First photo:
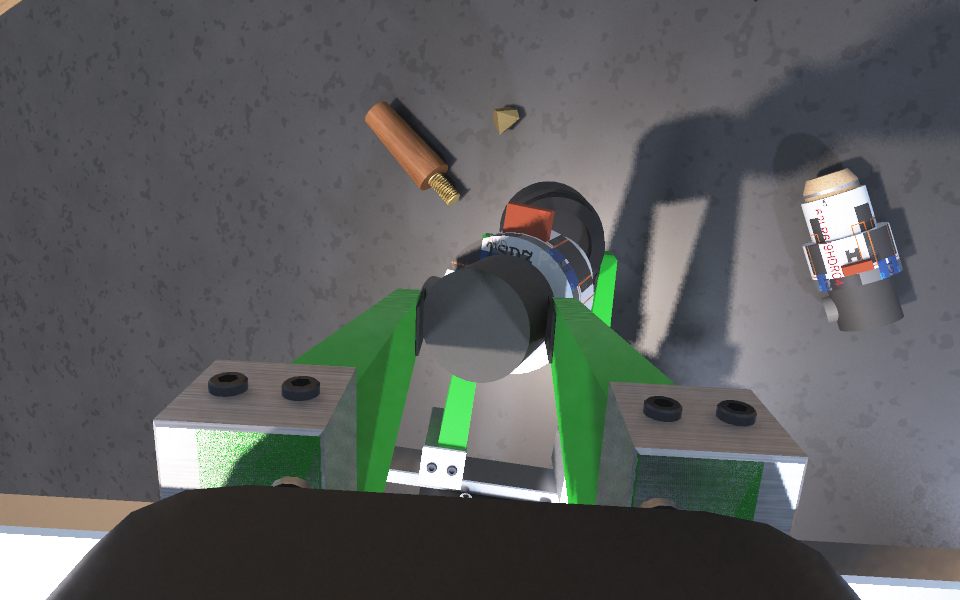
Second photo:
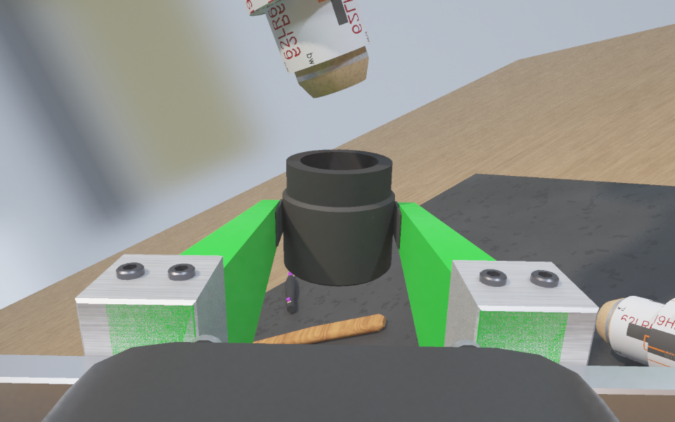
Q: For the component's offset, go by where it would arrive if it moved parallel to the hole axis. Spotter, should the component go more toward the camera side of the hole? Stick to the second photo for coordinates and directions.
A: No

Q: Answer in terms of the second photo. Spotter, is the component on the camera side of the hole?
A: Yes

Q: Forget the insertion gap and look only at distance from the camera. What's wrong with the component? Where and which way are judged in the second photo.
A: Too close to the camera.

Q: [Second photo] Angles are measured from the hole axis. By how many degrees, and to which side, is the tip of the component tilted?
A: 20° to the right

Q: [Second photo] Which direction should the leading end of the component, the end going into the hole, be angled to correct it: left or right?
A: left

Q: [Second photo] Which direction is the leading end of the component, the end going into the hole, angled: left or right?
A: right
